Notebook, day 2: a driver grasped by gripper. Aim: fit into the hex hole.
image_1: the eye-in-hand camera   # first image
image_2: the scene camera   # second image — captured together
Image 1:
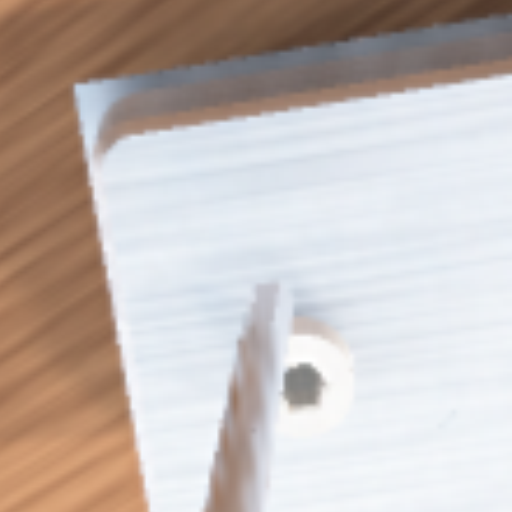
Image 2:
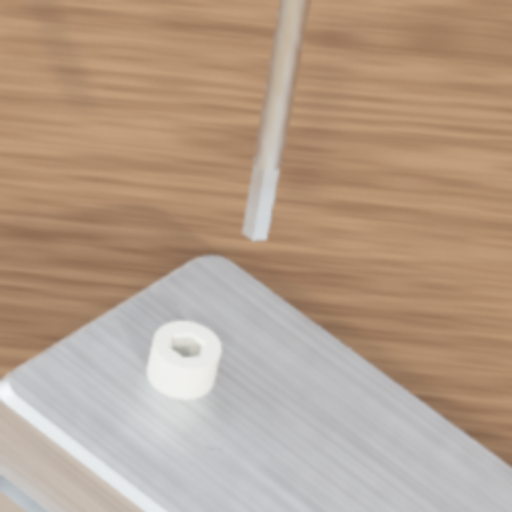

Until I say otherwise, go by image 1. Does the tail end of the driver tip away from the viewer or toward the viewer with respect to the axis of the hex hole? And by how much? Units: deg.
0°
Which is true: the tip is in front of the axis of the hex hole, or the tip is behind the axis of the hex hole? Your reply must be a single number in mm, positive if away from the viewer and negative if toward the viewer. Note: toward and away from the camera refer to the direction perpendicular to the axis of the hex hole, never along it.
-9.4
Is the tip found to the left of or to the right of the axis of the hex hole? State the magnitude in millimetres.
1.7 mm left
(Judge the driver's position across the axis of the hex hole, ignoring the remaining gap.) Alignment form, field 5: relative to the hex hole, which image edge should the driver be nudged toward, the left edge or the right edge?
Right edge
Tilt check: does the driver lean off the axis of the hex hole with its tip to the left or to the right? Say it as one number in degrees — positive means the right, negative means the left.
+4
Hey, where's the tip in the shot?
(270, 301)
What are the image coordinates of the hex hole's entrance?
(301, 386)
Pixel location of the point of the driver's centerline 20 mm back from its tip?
(254, 397)
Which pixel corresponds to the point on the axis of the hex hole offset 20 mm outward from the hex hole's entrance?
(309, 482)
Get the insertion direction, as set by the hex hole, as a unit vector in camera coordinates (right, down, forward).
[0.00, -0.17, 0.99]
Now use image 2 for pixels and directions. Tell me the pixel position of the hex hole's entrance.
(187, 344)
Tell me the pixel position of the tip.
(255, 233)
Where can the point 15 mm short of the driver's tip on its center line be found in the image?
(274, 124)
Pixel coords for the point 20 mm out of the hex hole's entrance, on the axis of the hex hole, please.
(217, 210)
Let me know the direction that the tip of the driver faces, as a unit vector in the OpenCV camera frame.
[-0.23, 0.71, 0.67]
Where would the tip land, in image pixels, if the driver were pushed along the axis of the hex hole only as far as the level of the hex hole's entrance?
(238, 304)
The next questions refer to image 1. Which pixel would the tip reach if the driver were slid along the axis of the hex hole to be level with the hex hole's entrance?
(269, 259)
